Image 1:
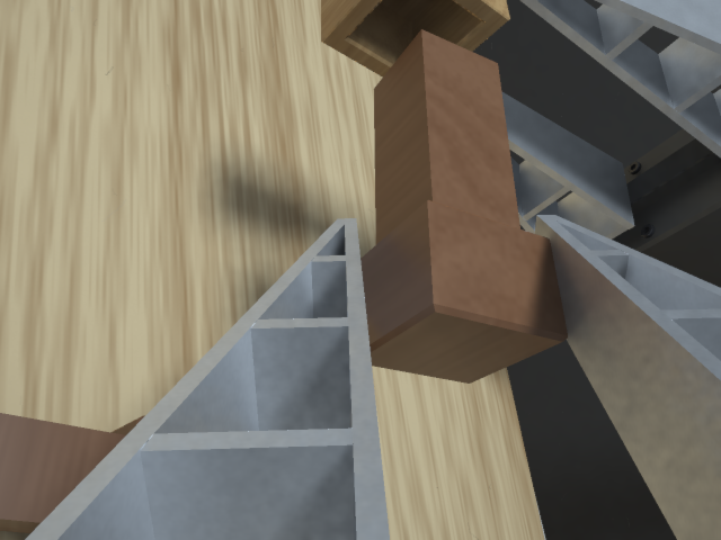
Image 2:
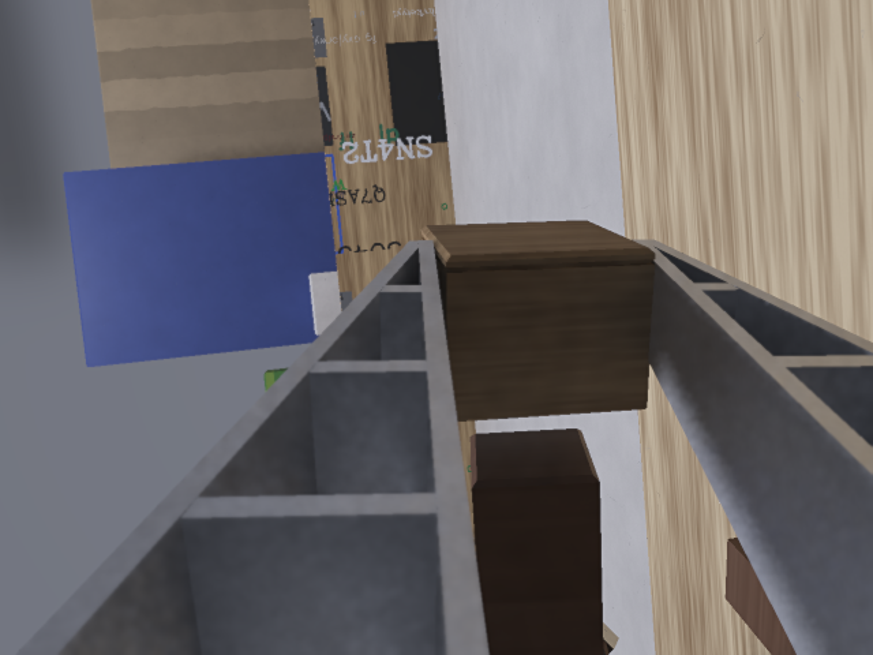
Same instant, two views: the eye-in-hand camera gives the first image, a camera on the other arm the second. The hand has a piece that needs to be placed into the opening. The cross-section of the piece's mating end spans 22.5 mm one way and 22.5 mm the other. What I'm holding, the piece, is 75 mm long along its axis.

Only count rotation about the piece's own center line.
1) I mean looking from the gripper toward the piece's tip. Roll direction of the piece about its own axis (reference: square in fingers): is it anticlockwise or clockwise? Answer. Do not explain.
clockwise
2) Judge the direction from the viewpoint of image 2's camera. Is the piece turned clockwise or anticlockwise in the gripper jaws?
anticlockwise
